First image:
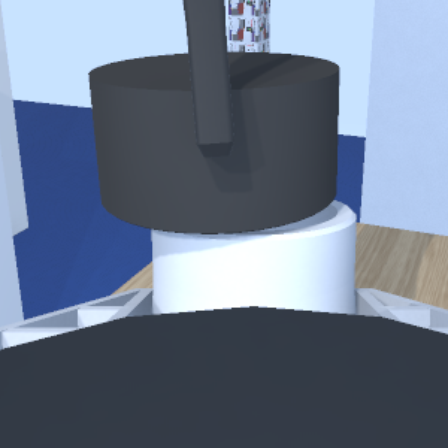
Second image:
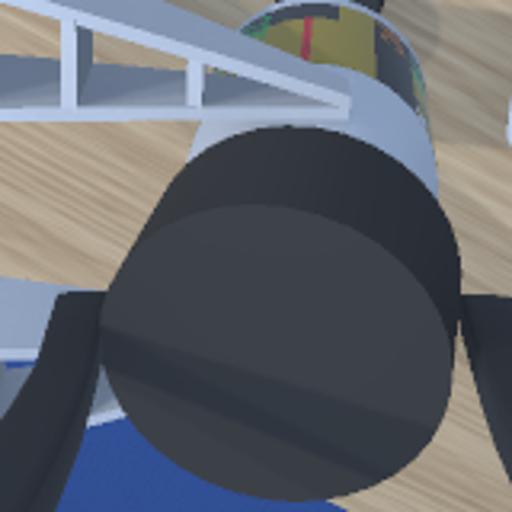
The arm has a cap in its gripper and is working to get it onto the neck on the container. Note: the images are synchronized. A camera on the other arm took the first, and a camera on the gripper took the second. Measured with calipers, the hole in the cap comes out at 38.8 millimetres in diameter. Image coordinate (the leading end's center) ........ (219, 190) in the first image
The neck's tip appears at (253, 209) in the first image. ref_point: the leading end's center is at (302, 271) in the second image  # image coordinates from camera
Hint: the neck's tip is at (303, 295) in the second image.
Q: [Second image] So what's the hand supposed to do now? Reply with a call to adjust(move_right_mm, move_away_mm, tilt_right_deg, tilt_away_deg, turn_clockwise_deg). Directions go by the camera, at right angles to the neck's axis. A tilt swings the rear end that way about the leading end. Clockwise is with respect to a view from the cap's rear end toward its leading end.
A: adjust(0.4, 6.3, 7, 1, 0)

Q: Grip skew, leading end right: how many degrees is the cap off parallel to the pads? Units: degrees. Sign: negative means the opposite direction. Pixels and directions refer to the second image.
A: +11

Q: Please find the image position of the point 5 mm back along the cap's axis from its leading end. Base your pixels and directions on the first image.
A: (218, 164)

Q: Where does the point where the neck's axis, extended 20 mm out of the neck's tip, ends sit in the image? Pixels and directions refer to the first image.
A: (253, 100)

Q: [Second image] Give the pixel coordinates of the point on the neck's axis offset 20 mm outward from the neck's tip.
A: (297, 382)

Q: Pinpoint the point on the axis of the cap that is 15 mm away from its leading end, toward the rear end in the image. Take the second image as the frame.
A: (282, 332)

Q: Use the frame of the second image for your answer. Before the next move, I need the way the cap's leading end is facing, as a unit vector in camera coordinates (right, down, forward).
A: [0.17, -0.47, 0.87]

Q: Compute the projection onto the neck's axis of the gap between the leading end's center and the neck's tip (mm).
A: 3.7

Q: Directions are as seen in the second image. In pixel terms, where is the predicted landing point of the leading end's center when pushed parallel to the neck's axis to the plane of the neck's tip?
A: (303, 256)

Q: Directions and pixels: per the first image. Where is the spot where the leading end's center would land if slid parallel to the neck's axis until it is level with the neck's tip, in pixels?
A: (219, 210)
